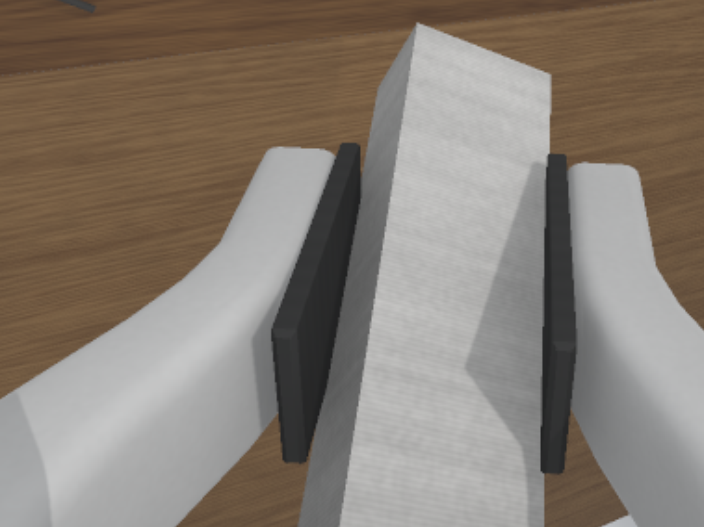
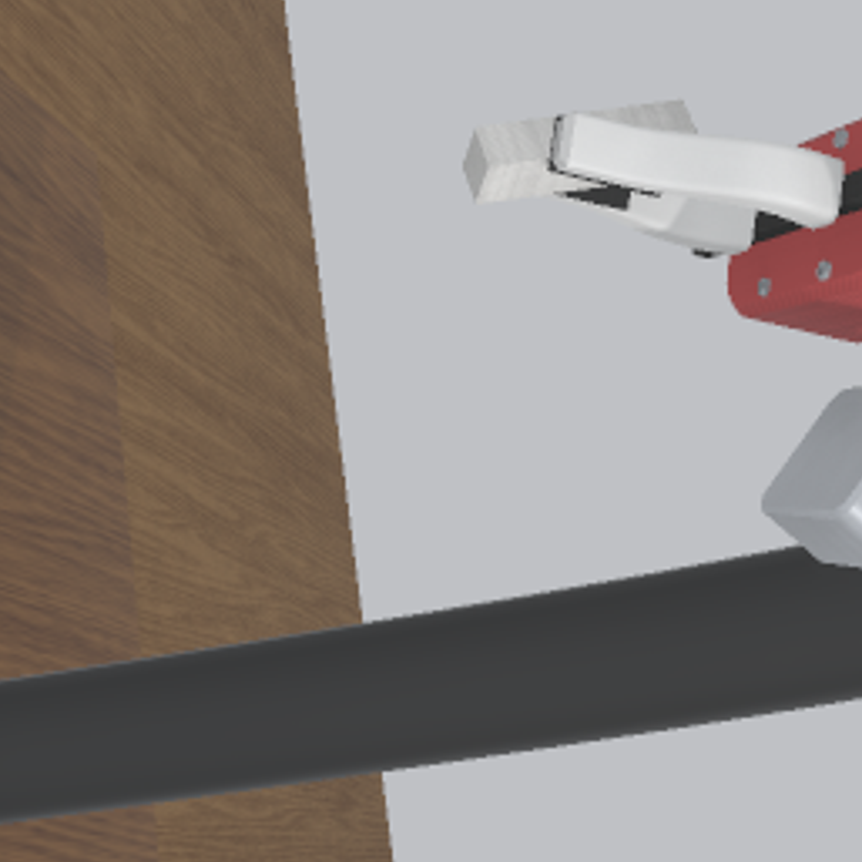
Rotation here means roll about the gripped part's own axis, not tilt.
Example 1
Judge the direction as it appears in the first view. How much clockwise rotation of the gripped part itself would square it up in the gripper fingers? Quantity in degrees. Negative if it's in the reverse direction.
-25
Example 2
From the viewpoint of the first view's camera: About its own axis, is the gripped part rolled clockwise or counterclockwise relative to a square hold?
clockwise
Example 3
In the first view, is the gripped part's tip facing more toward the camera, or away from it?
away
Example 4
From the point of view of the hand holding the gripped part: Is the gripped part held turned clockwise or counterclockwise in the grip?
clockwise
